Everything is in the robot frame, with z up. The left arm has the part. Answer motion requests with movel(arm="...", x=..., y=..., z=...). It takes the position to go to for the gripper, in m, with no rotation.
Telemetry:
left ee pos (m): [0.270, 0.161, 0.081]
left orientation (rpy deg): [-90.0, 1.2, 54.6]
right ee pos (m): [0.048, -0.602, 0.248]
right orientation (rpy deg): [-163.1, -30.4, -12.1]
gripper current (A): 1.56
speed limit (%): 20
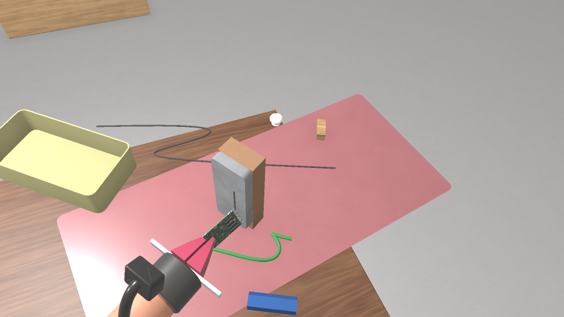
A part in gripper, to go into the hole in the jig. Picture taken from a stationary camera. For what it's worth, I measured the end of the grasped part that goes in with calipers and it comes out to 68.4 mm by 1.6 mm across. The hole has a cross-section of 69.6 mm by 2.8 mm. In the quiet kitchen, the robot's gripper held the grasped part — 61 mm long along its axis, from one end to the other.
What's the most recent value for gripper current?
1.56 A
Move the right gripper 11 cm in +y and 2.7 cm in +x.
movel(arm="right", x=0.075, y=-0.492, z=0.248)
